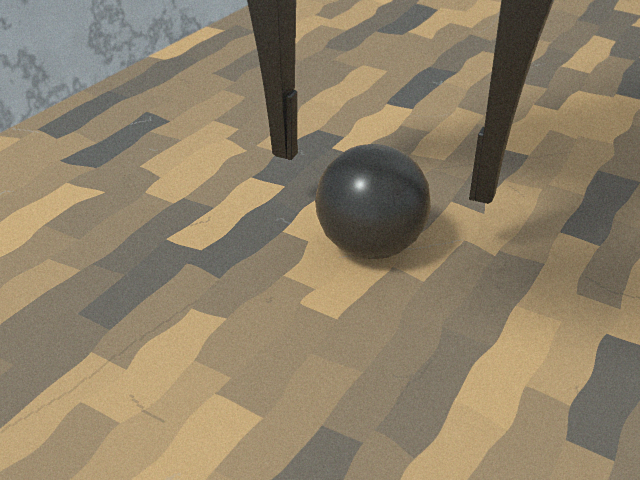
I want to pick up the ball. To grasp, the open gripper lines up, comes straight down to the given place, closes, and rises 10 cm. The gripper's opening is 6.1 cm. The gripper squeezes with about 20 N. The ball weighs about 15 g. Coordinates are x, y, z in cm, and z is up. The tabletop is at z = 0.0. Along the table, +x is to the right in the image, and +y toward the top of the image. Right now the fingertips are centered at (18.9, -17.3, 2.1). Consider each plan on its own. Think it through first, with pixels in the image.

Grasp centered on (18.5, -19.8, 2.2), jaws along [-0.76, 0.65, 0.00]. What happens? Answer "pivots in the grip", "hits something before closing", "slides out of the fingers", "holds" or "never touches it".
Open fingertips: (294, 179) and (454, 254)
Their height above the table: 2.2 cm
Way in: clear.
The fingers overlap it by 1.2 cm from their tips.
They meet a corner or a slope.
That's too steep for friction to hold.
Answer: slides out of the fingers

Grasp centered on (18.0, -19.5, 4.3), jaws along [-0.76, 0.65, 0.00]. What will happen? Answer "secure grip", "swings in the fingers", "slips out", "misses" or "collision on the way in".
Open fingertips: (277, 117) and (442, 186)
Their height above the table: 4.3 cm
Way in: clear.
Between the pads: nothing. They close 0.9 cm short of it.
Answer: misses

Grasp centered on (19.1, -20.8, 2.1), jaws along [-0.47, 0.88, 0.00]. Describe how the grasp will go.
Open fingertips: (342, 186) and (453, 295)
Their height above the table: 2.1 cm
Way in: a finger hits the ball at (348, 151).
Answer: A finger hits the ball on the way in.

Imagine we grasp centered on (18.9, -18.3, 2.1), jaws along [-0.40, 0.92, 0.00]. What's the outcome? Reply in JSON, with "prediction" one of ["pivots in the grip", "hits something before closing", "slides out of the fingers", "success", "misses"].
Open fingertips: (339, 146) and (426, 243)
Their height above the table: 2.1 cm
Way in: clear.
The fingers overlap it by 1.6 cm from their tips.
Width at the pads: 3.5 cm
Once gripped, the pads press on it about 10° from head-on.
Weight: about 15 g
Center of mass: (372, 201), 0.3 cm horizontally from the middle of where it's gripped
The pads can hold that.
Answer: {"prediction": "success"}

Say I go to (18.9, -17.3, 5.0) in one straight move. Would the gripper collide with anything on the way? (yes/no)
Path of the gripper's tip: (379, 176) to (384, 94)
Height above the table: 2.1 cm to 5.0 cm
Nothing is in the way.
Answer: no
